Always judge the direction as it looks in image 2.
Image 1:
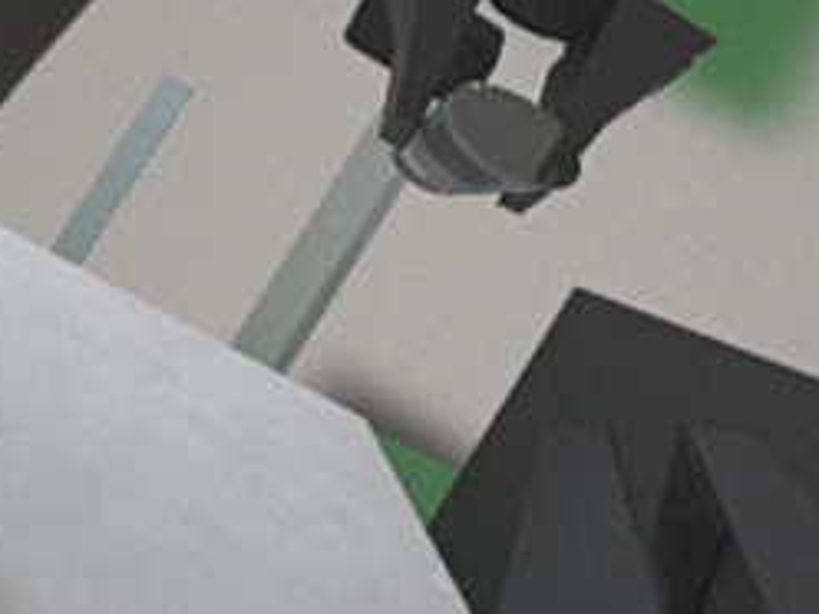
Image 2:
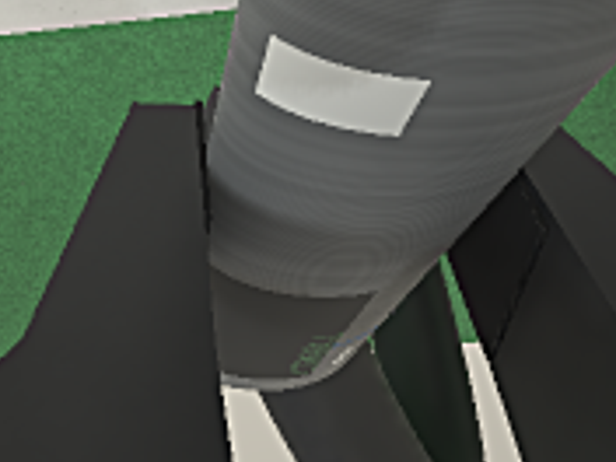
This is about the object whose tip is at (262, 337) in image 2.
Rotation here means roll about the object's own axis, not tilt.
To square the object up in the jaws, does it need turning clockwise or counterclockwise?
clockwise

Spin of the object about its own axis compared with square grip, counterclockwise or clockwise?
counterclockwise
